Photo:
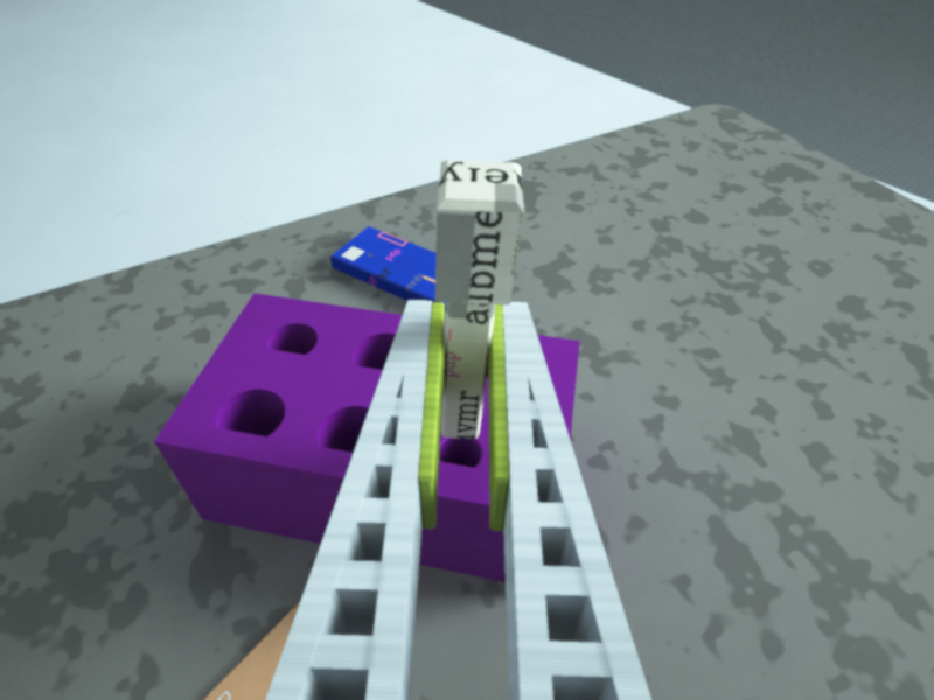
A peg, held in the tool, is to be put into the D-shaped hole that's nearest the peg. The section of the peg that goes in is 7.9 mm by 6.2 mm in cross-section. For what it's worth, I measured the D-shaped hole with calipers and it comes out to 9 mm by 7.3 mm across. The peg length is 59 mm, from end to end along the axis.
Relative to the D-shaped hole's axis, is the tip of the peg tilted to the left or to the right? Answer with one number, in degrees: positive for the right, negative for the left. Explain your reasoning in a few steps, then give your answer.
Tip at [460, 429]
50 mm back along its center line: [476, 233]
If it were straight, that would be at [462, 224]
The difference has a component of 14.6 px to the right
At about 6.96 px/mm, that's 14.6 / 6.96 = 2.1 mm
Its top leans asin(2.1 / 50) = 2° that way, so its tip points to the left
Final answer: -2
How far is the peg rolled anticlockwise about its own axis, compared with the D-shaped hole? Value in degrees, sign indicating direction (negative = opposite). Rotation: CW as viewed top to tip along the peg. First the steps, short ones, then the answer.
Across its tip, its midline runs from [443, 429] to [477, 430]
Matched to the D-shaped hole, that would run from [443, 426] to [477, 433]
So it's rolled about 10° anticlockwise
Final answer: 10
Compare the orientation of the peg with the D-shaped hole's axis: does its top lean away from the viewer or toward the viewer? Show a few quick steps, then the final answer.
If it were straight, the peg would be seen about 36° from end-on
It's seen about 34° from end-on
Its top leans 36 - 34 = 2° toward the viewer, so its tip points away from the viewer
Final answer: toward
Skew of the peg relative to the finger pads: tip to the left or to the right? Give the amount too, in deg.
left, 2°
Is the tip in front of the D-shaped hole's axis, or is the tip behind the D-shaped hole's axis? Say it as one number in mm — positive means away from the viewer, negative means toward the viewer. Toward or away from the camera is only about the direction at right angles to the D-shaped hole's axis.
0.0
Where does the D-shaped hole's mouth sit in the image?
[459, 452]
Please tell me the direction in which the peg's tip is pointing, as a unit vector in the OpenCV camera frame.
[-0.04, 0.67, 0.74]
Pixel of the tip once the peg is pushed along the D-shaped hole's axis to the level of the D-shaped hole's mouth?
[459, 452]
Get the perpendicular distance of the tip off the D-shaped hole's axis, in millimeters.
0.0 mm
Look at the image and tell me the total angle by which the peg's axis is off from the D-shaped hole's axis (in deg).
3°
